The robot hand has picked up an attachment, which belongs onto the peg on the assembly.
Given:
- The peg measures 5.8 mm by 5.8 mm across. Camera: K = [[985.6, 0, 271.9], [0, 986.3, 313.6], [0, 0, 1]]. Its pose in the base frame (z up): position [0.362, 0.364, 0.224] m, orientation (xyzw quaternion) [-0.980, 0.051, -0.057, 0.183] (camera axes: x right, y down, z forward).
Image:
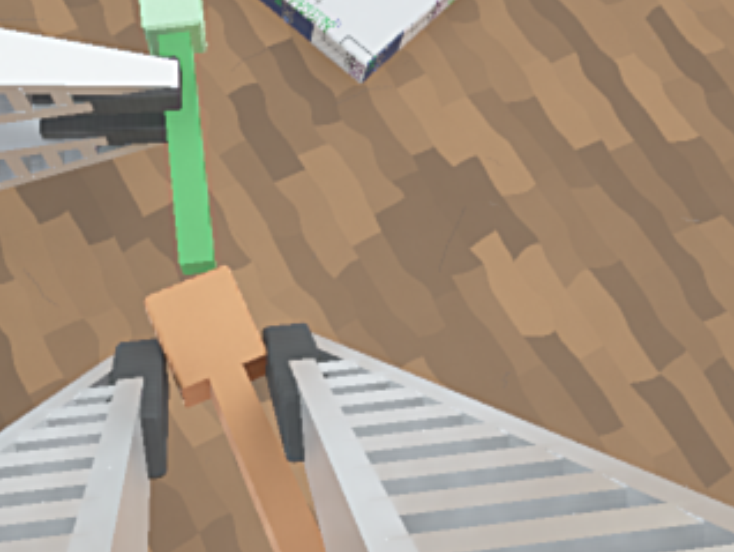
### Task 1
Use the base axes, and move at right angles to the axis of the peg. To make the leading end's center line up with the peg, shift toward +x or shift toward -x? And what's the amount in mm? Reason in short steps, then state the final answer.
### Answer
Move to the right ≈ 2.0 mm, along [1.00, 0.00, 0.06]
Move further from the camera ≈ 34.6 mm, along [0.06, 0.07, -1.00]
x: 2.0 × 1.0 + 34.6 × 0.06 = 4.1 mm
Final answer: +x, 4.1 mm

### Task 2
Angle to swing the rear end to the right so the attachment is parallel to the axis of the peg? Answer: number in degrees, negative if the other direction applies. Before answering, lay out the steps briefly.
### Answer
Leading end at (187, 294)
30 mm back along its center line: (276, 498)
If it were straight, that would be at (208, 517)
The difference has a component of 69.2 px to the right
At about 7.82 px/mm, that's 69.2 / 7.82 = 8.8 mm
Its rear end leans asin(8.8 / 30) = 17° that way, so its leading end points to the left
Final answer: -17

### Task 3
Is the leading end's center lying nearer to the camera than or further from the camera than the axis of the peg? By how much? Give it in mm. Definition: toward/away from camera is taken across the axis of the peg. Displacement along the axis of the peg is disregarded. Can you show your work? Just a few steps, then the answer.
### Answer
Leading end at (187, 294), peg at (198, 267)
Gap along the axis ≈ 16.2 mm
Pushed straight on, it lands at (177, 186)
Its miss has a component of 82.2 px nearer to the camera
Scale that way ≈ 2.37 px/mm
Offset = 82.2 / 2.37 = 34.7 mm
Final answer: Nearer, 34.7 mm

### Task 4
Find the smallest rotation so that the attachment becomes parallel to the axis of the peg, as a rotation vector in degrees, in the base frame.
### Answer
[2, 1, -17]

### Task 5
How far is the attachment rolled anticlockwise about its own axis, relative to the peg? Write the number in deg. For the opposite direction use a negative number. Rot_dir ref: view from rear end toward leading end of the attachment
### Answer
-4

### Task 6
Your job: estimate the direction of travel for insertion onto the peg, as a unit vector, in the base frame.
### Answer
[0.00, 1.00, 0.07]

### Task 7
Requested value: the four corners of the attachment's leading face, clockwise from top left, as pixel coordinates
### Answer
(142, 297), (227, 263), (229, 292), (150, 324)

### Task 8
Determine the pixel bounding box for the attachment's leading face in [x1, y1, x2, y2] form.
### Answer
[142, 263, 229, 324]

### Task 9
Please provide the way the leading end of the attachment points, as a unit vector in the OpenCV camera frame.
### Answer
[-0.40, -0.88, 0.26]
